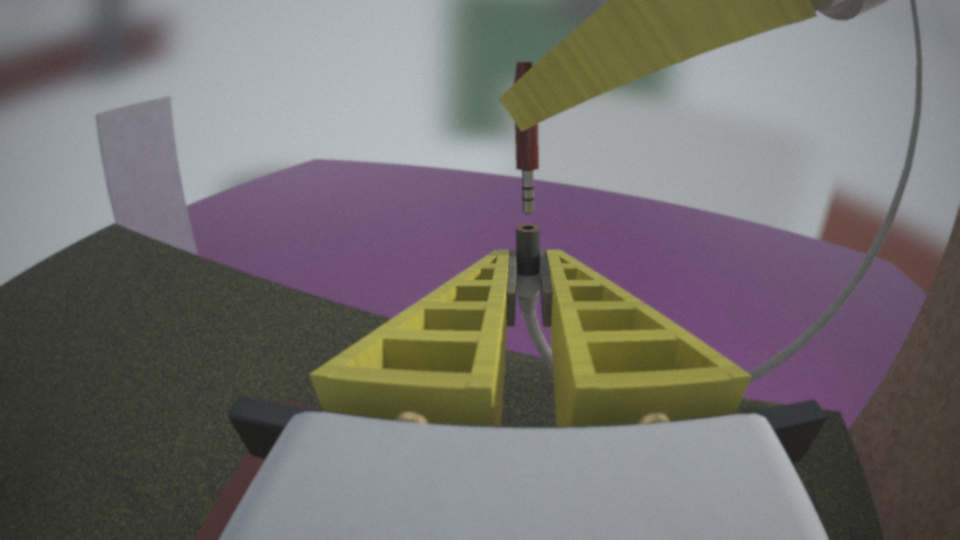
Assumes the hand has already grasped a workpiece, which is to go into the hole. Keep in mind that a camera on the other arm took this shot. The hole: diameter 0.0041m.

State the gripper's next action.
It's lined up and straight, so push it straight in.

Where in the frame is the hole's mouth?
(527, 227)

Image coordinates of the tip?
(528, 213)

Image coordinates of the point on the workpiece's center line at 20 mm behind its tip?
(527, 148)

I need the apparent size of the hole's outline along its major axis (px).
13

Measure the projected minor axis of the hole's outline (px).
4

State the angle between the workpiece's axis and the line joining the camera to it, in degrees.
73

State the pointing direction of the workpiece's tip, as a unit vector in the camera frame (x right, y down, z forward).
[0.05, 0.90, 0.43]

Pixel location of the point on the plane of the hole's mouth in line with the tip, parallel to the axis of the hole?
(528, 227)

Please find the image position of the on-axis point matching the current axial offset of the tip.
(527, 213)
